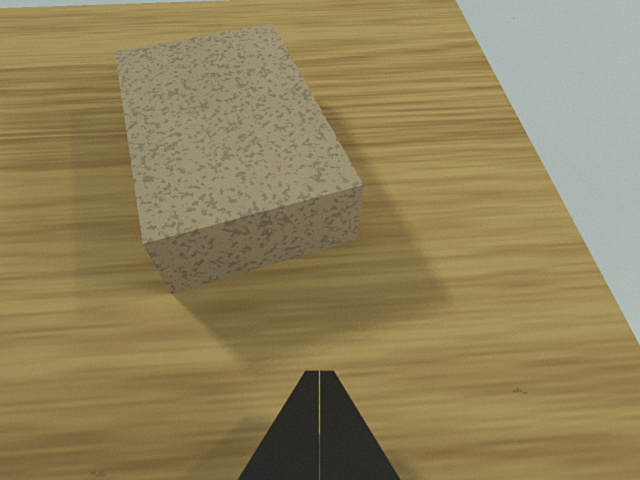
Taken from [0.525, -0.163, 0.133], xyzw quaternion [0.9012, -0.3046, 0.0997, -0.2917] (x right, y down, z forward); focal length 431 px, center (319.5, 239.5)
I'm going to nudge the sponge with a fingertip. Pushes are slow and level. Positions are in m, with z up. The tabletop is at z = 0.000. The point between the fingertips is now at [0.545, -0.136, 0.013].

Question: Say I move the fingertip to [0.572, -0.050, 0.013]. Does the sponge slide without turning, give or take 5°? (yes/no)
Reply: yes

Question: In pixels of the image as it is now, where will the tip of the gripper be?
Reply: [240, 173]

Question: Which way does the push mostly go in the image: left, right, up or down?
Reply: up

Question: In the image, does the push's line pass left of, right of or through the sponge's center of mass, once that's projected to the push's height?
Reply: Through it

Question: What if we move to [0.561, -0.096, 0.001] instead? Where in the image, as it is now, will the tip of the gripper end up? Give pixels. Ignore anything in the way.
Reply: [284, 287]

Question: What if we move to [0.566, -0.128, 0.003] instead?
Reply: [356, 344]
